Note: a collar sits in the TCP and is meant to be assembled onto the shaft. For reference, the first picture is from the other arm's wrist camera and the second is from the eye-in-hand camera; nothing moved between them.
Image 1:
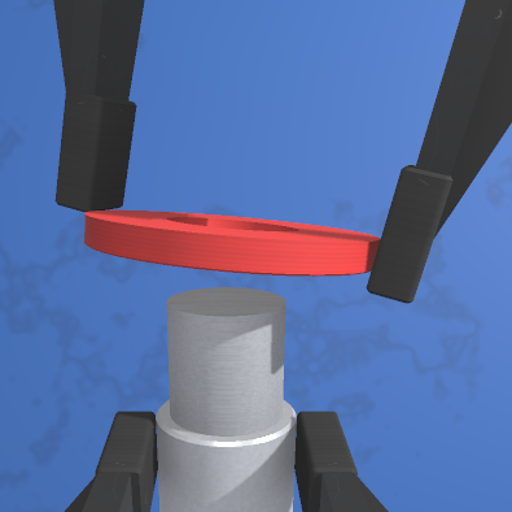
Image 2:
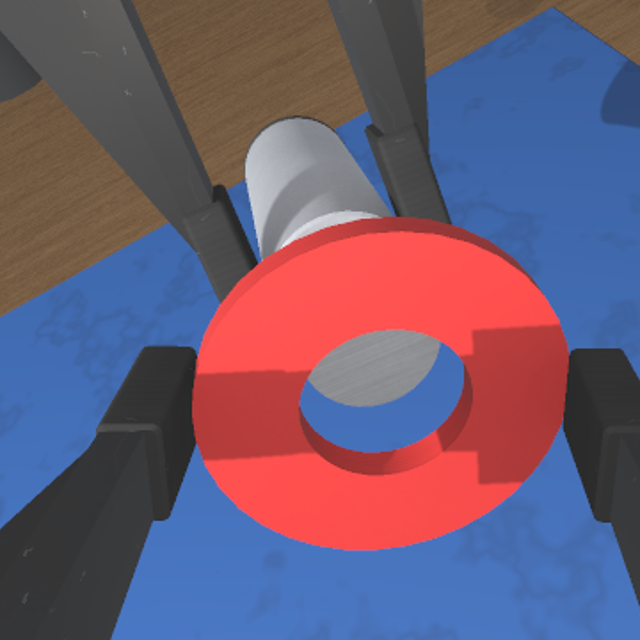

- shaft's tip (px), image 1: (226, 300)
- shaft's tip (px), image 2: (370, 343)
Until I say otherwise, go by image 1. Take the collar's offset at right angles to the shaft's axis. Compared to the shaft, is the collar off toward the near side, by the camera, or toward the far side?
Toward the far side, 1.9 mm.
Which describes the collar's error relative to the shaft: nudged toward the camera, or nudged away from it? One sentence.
It's nudged away from the camera.
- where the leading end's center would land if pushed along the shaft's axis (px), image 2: (370, 356)
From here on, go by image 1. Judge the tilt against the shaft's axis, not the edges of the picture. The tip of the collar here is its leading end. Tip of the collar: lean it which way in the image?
Right
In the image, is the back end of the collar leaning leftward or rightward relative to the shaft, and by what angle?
Rightward, 4.8°
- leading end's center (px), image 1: (230, 252)
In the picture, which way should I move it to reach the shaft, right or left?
left
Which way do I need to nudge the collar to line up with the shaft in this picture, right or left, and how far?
Left, 0.7 mm
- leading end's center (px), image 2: (381, 384)
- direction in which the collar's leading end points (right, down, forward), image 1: [-0.08, 0.96, 0.25]
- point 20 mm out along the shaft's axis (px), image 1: (226, 176)
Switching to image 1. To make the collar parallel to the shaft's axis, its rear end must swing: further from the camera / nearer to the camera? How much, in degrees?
3.2° nearer
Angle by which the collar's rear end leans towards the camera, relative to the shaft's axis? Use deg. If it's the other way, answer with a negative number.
-3.2
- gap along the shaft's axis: 7.8 mm
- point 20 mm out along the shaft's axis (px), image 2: (403, 421)
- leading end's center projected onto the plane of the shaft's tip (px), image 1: (230, 297)
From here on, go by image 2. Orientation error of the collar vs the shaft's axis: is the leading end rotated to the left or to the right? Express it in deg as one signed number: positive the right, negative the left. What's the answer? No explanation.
4.8
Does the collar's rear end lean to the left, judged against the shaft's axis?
yes
